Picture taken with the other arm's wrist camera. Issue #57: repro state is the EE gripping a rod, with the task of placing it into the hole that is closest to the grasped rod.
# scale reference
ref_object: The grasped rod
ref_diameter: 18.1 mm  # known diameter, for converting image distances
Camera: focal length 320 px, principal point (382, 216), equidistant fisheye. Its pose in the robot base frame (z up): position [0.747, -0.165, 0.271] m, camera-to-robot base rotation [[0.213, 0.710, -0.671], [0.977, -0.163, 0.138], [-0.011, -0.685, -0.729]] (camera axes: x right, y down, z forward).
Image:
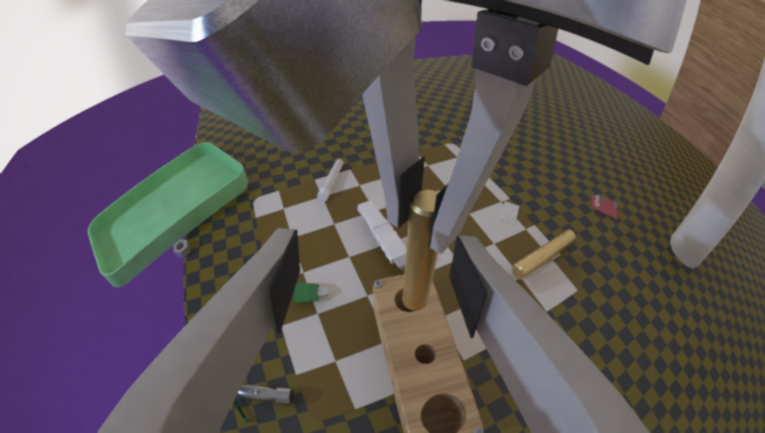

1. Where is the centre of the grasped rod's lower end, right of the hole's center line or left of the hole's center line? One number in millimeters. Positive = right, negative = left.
5

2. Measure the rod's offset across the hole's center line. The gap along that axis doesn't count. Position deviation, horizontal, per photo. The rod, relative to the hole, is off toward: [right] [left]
Right

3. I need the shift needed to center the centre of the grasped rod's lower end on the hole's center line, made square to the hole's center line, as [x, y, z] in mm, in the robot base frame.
[-16.0, 1.3, 0.0]

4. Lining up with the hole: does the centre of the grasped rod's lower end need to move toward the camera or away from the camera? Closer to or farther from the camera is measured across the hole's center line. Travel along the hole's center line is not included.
Away

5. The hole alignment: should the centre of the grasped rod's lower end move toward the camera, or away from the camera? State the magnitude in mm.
Away, 15 mm

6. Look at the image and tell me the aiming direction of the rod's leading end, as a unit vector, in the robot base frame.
[0.00, 0.00, -1.00]

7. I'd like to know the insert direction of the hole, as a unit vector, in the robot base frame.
[0.00, 0.00, -1.00]

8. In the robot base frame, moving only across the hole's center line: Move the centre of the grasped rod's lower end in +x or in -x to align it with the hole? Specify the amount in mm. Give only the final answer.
-x, 16 mm
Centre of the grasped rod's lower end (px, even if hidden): (415, 300)
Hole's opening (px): (408, 299)
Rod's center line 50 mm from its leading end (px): (421, 259)
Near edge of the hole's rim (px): (407, 311)
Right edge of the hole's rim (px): (422, 301)
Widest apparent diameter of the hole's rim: 28 px
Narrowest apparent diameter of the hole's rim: 24 px
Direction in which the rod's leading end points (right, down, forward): [0.01, 0.68, 0.73]
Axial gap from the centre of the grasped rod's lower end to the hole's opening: 28 mm
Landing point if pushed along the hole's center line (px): (412, 316)
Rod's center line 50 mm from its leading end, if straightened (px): (421, 259)
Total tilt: 0 degrees
